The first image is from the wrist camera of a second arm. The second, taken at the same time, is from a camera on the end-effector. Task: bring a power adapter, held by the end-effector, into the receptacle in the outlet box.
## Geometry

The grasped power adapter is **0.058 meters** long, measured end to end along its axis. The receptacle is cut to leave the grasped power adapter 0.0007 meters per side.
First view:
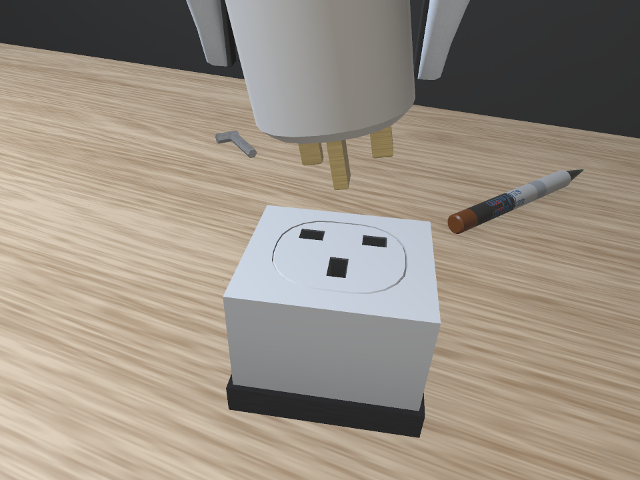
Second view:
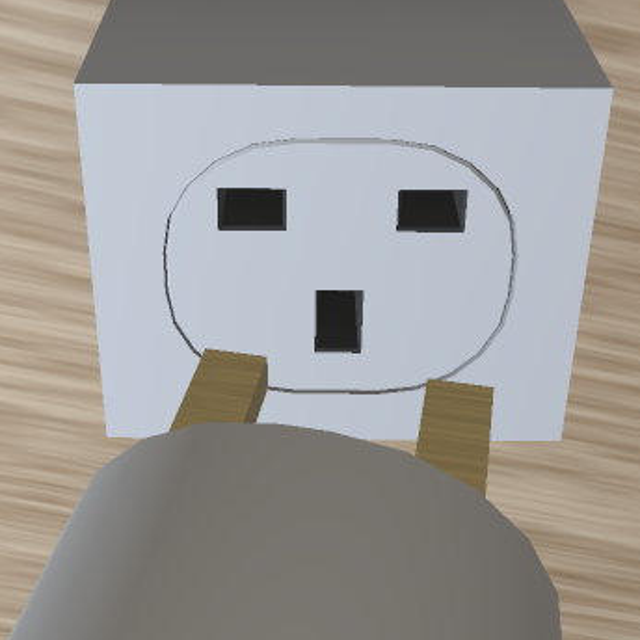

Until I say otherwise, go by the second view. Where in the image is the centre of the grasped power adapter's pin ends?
(345, 452)
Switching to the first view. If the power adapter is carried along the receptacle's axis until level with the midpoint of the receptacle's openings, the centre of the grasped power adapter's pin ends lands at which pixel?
(339, 254)
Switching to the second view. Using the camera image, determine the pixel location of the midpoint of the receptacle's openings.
(340, 274)
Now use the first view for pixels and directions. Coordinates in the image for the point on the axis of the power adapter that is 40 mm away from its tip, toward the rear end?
(323, 26)
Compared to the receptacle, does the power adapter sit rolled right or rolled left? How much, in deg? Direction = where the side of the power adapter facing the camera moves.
right, 1°
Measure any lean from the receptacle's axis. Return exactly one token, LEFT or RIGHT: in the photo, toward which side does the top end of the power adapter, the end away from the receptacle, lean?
LEFT
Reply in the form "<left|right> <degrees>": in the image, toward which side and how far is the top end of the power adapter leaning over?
left 12
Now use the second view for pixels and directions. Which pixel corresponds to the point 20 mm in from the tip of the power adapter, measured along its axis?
(305, 621)
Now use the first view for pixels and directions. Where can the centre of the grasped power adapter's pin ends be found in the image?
(345, 172)
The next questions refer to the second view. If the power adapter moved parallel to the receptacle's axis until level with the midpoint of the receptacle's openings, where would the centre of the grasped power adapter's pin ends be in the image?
(338, 277)
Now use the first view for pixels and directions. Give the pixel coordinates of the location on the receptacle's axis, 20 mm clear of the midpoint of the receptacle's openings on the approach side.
(343, 201)
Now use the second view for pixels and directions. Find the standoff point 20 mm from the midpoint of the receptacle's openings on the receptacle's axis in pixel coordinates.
(344, 382)
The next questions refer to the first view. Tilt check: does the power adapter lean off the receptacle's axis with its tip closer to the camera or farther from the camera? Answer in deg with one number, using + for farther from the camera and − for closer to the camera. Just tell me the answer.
-1
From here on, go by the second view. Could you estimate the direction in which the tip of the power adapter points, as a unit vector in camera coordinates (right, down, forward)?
[0.20, -0.43, 0.88]
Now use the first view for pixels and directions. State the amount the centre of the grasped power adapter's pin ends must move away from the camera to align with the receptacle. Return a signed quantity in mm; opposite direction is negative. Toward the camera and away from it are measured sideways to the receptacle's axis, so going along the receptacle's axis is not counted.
0.4
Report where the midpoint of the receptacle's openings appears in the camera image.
(340, 253)
